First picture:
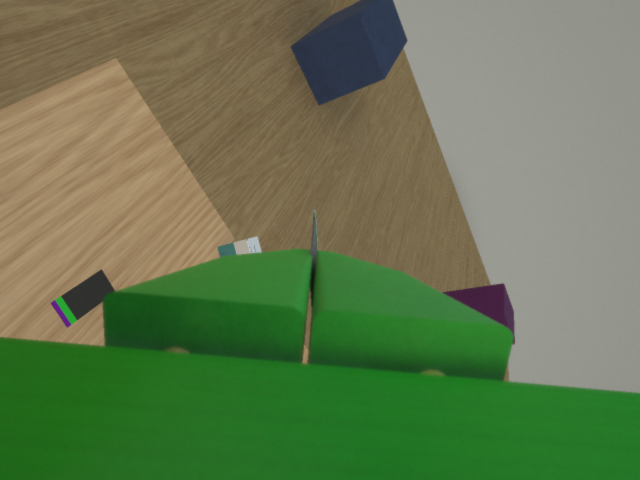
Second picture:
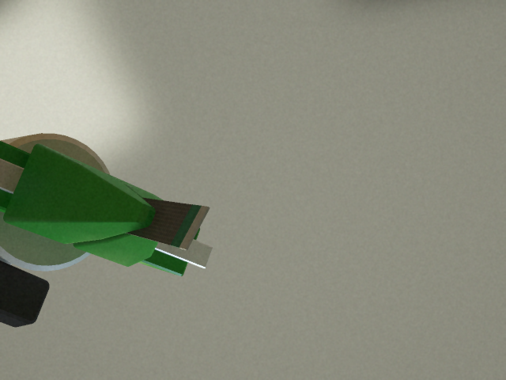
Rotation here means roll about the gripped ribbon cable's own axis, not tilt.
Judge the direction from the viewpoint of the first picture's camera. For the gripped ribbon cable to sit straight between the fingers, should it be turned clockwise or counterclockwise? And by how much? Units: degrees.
8° clockwise

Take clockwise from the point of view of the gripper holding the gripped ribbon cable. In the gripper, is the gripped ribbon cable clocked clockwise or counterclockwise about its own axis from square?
counterclockwise
